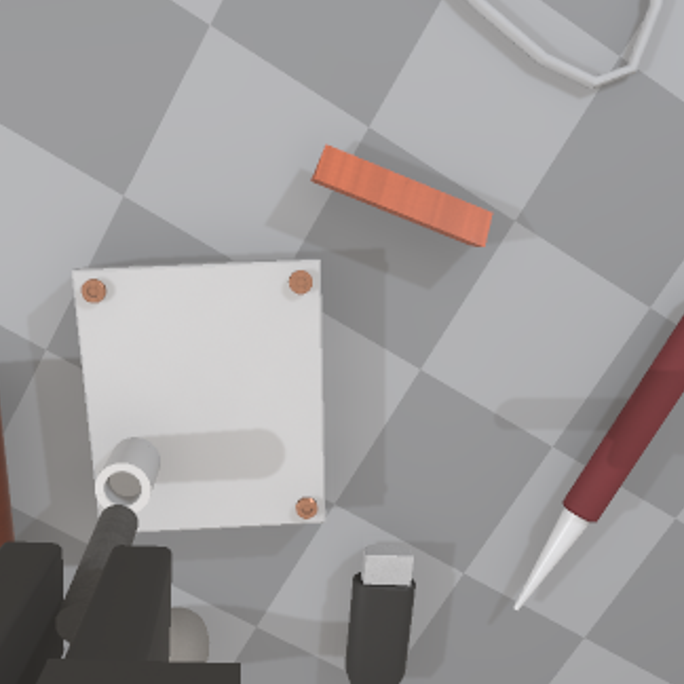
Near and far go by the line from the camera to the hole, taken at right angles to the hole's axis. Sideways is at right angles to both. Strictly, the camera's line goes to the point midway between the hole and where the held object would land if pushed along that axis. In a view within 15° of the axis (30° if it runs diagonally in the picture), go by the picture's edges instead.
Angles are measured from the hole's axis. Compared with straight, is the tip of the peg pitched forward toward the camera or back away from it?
The tip is pitched forward toward the camera.
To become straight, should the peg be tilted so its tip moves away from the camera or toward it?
It should be tilted so its tip moves away from the camera.
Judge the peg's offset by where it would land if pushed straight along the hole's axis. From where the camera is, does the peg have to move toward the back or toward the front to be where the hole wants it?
back
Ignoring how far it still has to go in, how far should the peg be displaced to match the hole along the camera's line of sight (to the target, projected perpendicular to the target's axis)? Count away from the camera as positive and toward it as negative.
+4.7 mm
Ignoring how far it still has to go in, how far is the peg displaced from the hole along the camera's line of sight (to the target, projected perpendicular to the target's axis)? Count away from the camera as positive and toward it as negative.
-4.7 mm
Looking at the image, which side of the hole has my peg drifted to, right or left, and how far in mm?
Right, 2.0 mm
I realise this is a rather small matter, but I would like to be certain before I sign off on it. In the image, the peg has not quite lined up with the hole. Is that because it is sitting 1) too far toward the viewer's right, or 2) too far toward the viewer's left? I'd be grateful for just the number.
1
